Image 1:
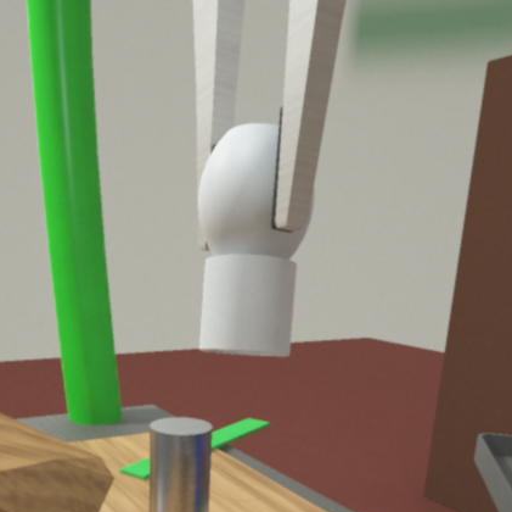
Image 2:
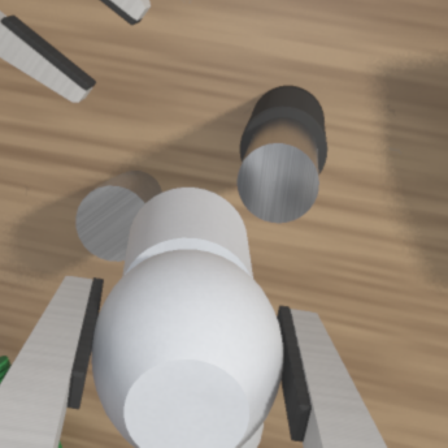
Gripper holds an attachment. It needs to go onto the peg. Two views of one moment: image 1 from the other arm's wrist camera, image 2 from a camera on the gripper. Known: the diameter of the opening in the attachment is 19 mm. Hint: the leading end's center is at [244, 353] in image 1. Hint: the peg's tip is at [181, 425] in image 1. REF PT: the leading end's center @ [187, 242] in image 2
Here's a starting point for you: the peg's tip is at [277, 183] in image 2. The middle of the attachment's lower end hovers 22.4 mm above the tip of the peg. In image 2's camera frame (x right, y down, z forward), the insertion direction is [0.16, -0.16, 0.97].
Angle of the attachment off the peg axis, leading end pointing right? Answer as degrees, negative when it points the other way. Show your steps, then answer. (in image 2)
Leading end at [187, 242]
50 mm back along its center line: [186, 398]
If it were straight, that would be at [137, 346]
The difference has a component of 48.2 px right
At about 7.19 px/mm, that's 48.2 / 7.19 = 6.7 mm
Its tail end leans asin(6.7 / 50) = 8° that way, so its leading end points left
=> -8

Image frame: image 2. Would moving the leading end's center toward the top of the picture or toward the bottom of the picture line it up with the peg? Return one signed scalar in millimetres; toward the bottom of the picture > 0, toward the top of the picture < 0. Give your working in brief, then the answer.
Leading end at [187, 242], peg at [277, 183]
Gap along the axis ≈ 22.4 mm
Pushed straight on, it lands at [201, 213]
Its miss has a component of 32.7 px toward the bottom of the picture
Scale that way ≈ 4.49 px/mm
Offset = 32.7 / 4.49 = 7.3 mm
=> -7.3

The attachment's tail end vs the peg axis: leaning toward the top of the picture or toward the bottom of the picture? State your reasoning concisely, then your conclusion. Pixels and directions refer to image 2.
Leading end at [187, 242]
50 mm back along its center line: [186, 398]
If it were straight, that would be at [137, 346]
The difference has a component of 52.5 px toward the bottom of the picture
At about 6.87 px/mm, that's 52.5 / 6.87 = 7.6 mm
Its tail end leans asin(7.6 / 50) = 9° that way, so its leading end points toward the top of the picture
=> Down

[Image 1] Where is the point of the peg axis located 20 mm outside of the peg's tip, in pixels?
[182, 355]

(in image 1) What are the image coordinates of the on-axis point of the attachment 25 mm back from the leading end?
[251, 253]

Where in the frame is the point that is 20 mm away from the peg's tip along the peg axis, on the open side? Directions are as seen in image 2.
[274, 206]

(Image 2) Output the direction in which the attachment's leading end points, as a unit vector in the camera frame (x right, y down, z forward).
[0.03, -0.31, 0.95]

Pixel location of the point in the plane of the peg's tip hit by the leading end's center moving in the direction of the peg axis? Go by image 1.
[239, 436]

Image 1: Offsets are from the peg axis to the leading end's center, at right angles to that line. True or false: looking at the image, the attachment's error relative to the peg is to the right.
True

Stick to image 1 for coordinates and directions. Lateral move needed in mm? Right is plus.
-16.1 mm
